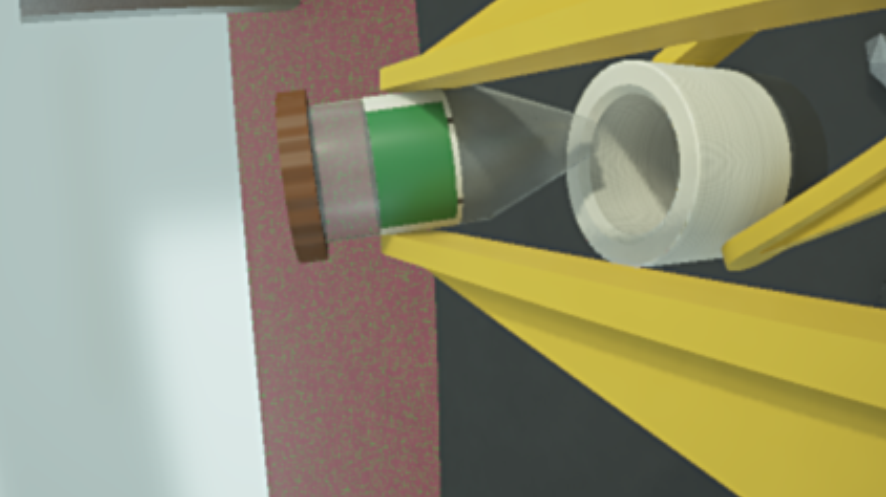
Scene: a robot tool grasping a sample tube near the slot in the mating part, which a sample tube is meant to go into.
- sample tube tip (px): [593, 135]
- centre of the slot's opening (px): [625, 164]
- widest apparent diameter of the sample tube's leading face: 33 px
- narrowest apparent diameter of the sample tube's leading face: 11 px
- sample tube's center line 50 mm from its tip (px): [356, 168]
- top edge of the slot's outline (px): [625, 93]
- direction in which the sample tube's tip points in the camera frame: [0.99, -0.14, -0.07]
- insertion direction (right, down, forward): [0.97, 0.00, 0.26]
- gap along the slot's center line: 2.3 mm
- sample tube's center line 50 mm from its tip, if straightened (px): [371, 132]
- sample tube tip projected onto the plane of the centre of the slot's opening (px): [601, 135]

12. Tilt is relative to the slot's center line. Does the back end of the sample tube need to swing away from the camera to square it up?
No

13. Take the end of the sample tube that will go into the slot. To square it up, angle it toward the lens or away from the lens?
Away from the lens

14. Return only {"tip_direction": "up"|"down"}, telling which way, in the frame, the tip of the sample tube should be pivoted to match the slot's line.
{"tip_direction": "down"}

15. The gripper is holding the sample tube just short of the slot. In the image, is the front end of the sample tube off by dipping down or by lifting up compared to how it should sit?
up

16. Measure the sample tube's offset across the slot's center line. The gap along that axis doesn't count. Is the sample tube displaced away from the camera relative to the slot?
Yes

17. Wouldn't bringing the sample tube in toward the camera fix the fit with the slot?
Yes
